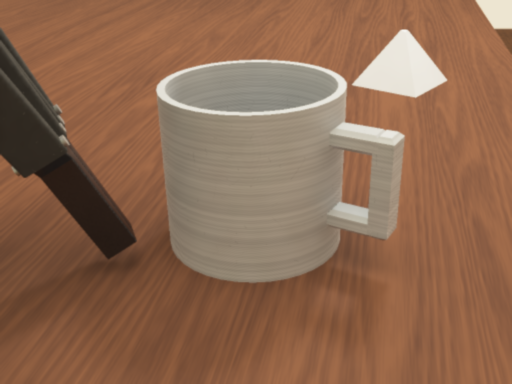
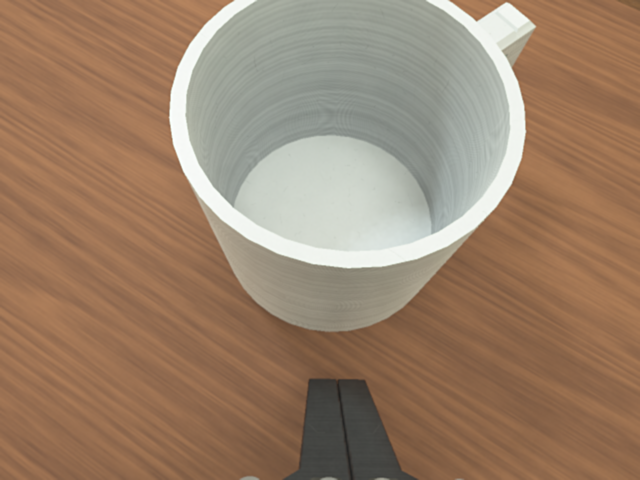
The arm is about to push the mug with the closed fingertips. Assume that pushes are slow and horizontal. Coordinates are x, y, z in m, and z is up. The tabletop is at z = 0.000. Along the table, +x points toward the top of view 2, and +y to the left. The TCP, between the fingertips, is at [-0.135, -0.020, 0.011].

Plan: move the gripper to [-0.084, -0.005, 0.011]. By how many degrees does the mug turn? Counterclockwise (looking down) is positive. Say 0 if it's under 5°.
-15
